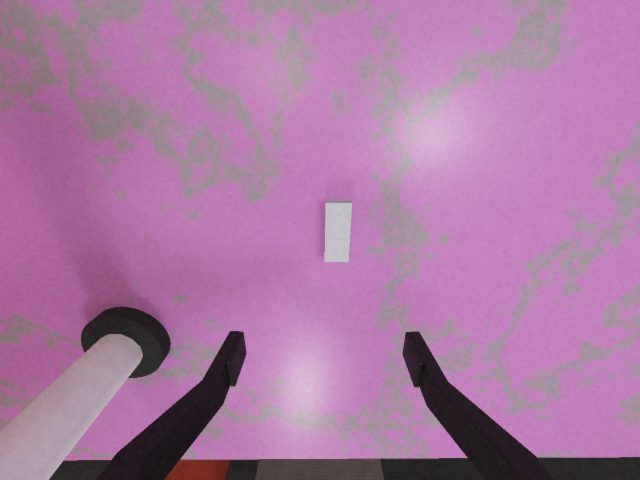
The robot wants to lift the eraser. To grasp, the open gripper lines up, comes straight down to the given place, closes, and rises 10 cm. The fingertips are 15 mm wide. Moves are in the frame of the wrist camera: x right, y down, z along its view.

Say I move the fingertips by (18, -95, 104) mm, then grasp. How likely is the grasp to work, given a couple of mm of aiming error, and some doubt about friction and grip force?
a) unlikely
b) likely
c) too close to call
a

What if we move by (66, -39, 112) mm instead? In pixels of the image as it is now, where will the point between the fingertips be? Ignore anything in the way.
(392, 254)

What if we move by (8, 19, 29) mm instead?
(336, 355)

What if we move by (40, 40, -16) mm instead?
(413, 446)

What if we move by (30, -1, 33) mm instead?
(371, 321)

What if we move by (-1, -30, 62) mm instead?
(321, 270)

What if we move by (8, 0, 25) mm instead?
(335, 326)

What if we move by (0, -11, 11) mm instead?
(323, 315)
